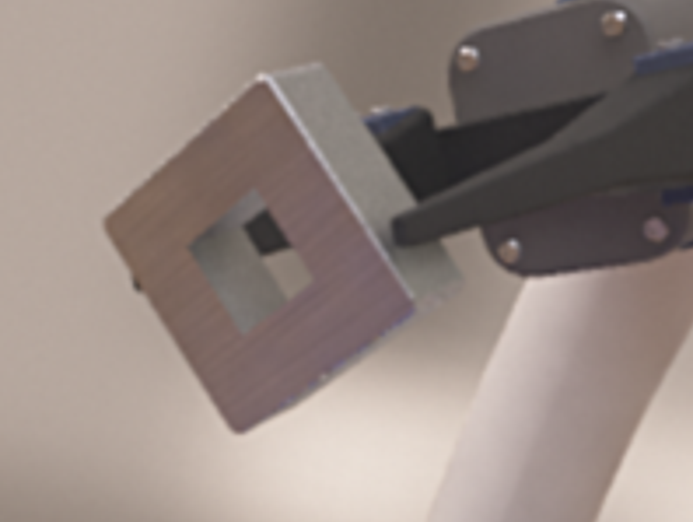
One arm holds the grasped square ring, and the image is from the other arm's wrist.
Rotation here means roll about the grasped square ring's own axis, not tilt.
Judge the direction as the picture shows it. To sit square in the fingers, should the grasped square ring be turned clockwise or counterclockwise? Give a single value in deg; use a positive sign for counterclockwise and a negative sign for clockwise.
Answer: -23.6
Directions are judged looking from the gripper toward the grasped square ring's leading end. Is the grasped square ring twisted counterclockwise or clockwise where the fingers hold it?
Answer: clockwise
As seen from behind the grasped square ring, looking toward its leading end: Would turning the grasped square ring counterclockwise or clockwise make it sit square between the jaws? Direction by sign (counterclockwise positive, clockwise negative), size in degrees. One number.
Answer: 23.6
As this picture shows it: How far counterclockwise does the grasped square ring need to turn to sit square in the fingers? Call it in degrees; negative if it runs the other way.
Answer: -23.6
